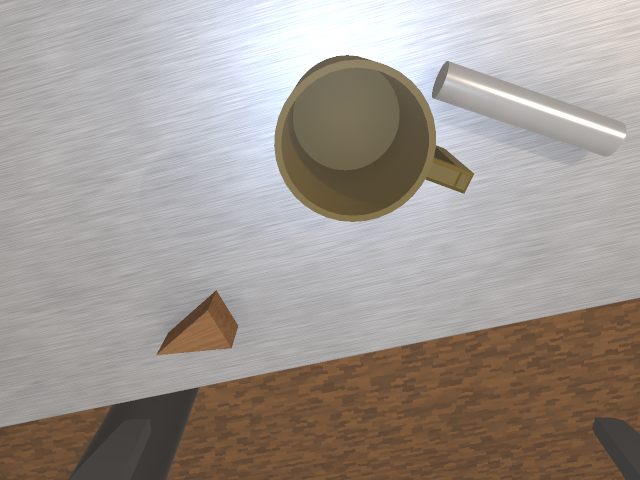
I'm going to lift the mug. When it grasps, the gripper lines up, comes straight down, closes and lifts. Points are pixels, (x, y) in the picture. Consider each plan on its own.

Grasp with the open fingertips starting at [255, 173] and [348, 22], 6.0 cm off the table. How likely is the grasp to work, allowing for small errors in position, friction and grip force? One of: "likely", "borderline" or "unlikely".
unlikely

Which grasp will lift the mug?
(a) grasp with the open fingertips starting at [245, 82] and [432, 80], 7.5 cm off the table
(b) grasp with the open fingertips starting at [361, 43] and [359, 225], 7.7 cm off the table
(b)

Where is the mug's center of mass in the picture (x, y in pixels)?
[358, 130]

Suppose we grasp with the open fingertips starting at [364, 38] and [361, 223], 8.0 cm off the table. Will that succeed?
Yes

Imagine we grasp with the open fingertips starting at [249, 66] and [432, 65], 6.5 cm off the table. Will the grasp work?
No

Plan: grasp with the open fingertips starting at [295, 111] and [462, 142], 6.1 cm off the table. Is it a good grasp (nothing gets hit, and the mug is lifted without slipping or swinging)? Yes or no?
No
